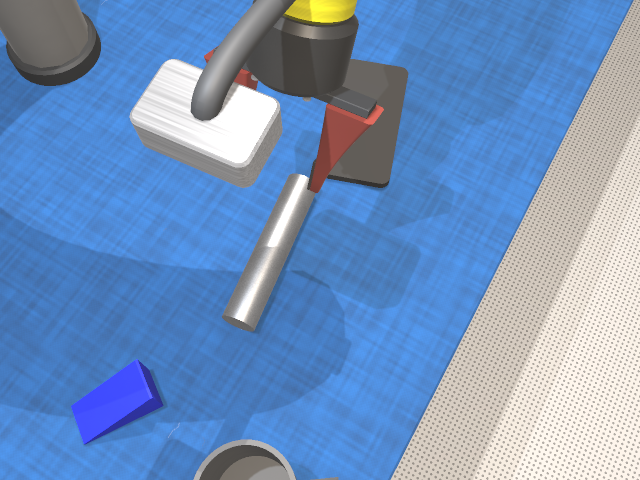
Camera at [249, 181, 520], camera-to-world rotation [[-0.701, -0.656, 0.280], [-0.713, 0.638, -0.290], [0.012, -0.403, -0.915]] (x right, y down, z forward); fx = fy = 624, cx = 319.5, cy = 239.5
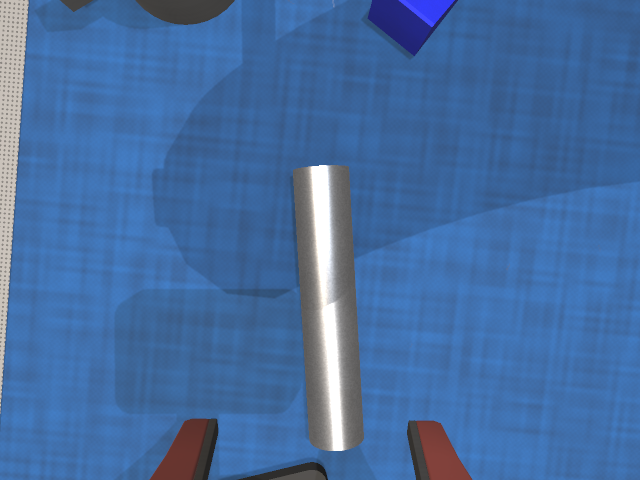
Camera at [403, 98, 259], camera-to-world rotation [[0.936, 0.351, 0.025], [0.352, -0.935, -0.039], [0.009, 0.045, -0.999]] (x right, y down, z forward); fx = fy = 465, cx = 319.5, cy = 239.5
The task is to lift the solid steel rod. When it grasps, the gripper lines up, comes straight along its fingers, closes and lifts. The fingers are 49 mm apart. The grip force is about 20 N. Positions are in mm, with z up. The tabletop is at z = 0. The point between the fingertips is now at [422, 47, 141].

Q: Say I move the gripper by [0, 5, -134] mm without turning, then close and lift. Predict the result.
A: It's held firmly, and lifts cleanly.
